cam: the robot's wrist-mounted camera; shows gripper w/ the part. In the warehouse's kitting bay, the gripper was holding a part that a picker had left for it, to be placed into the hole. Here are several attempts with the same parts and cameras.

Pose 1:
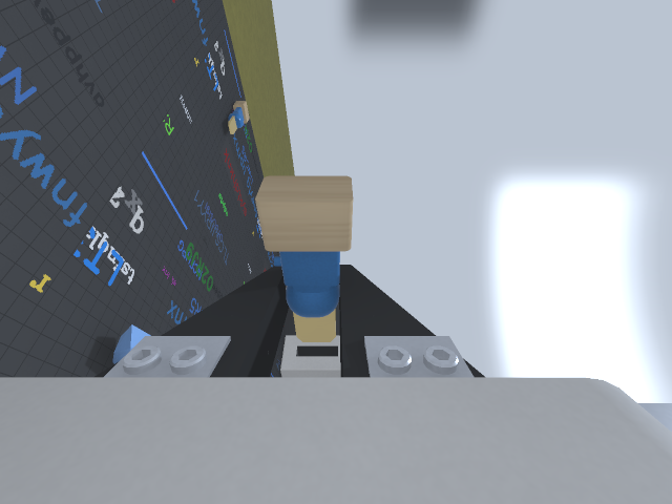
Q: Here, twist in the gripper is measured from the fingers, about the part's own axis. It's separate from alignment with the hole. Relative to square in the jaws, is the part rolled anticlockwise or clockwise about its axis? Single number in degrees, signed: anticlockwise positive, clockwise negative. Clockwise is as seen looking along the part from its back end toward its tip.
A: 0
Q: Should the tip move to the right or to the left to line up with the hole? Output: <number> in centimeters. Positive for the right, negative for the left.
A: 0.00

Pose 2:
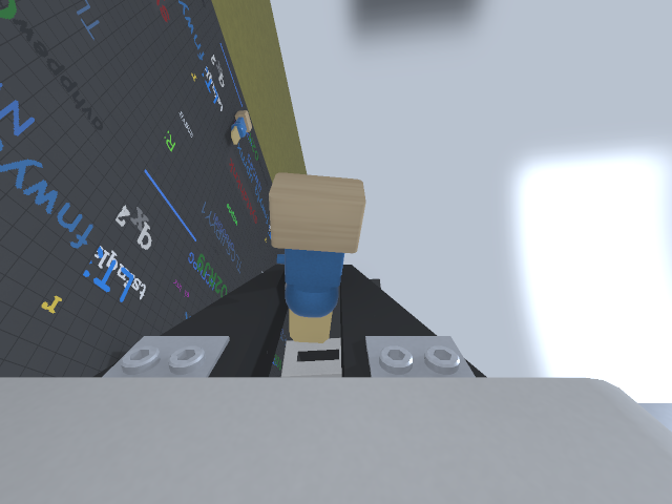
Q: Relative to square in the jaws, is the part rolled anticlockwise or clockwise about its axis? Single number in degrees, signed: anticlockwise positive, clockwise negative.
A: 0
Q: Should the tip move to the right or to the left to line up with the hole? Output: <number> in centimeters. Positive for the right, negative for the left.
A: +0.20

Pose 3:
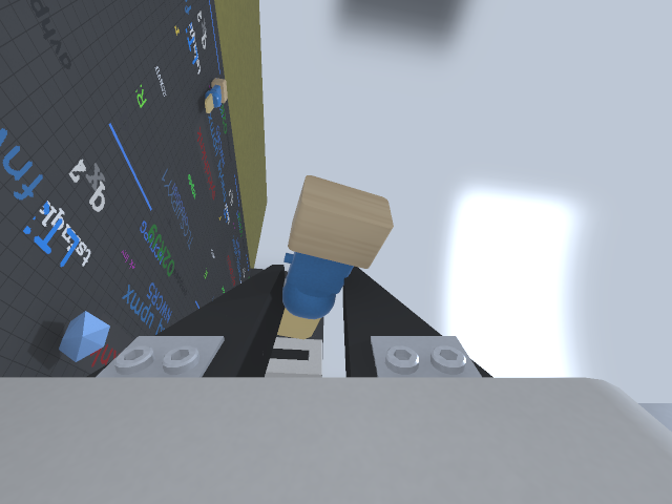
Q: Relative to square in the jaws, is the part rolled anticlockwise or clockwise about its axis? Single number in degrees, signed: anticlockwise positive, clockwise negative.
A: -1
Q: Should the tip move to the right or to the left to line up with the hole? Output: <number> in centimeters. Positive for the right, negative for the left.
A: -0.02

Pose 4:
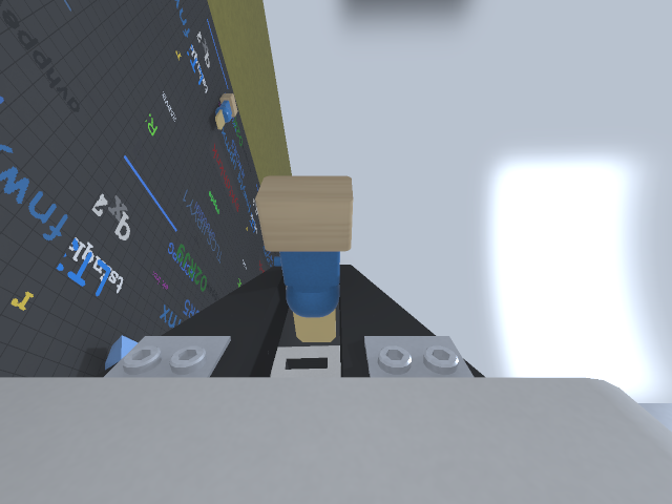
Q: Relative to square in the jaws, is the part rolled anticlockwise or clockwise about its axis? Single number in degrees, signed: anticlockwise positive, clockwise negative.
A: 0
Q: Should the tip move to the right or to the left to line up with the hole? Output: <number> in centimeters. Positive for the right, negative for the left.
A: -0.54

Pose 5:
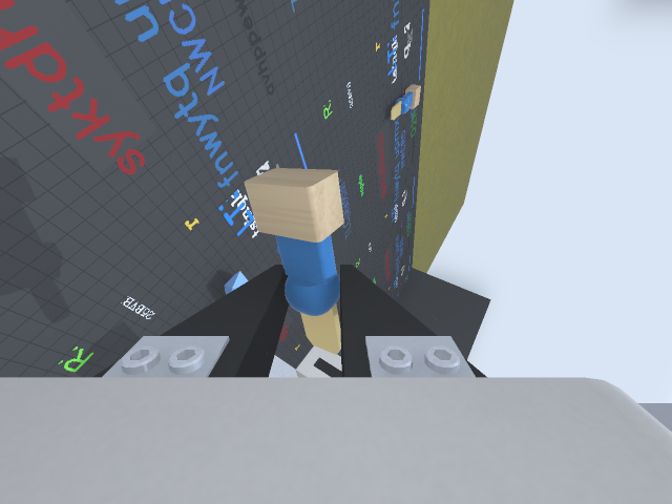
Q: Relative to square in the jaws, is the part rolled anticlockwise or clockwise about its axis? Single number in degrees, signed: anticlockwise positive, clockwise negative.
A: -32
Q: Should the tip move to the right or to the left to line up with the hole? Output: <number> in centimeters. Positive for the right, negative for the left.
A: +0.11

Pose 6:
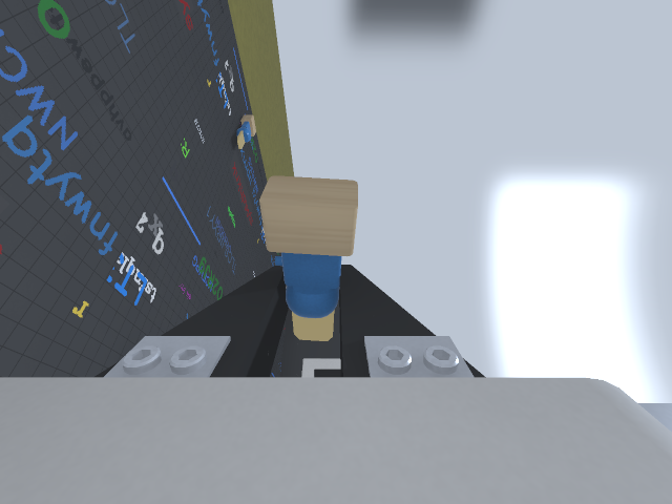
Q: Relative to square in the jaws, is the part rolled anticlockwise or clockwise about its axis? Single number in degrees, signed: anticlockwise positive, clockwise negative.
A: -3
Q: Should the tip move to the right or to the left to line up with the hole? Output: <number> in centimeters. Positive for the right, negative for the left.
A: +0.76

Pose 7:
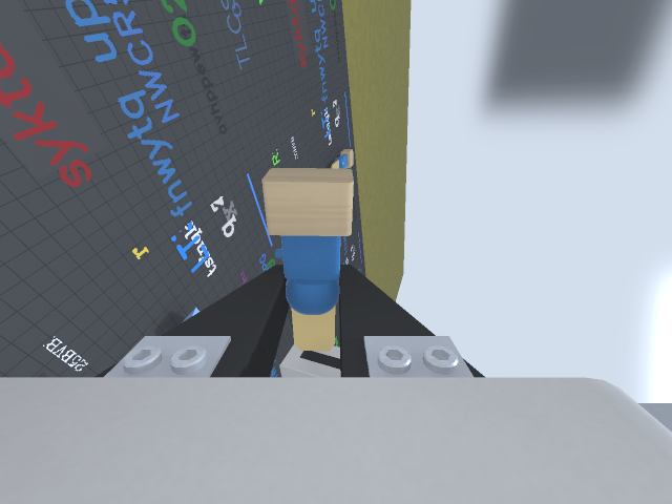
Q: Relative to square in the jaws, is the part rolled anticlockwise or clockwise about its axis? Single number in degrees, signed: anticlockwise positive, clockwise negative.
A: 0
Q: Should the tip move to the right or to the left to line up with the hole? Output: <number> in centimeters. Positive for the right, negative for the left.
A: +0.23
